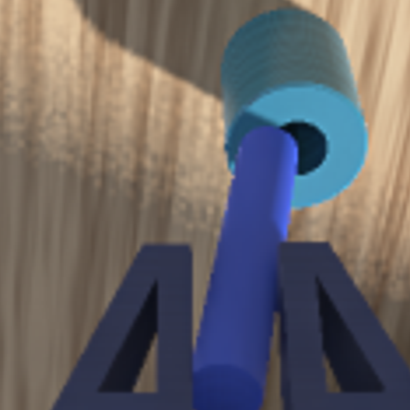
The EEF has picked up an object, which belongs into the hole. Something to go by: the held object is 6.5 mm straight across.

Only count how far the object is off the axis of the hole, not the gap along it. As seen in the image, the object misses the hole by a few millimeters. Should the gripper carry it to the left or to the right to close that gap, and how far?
To the right, 3.1 mm
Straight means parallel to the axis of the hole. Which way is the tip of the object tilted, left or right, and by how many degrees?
Right, 8 degrees
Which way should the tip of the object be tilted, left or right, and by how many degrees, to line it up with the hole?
Left, 8 degrees
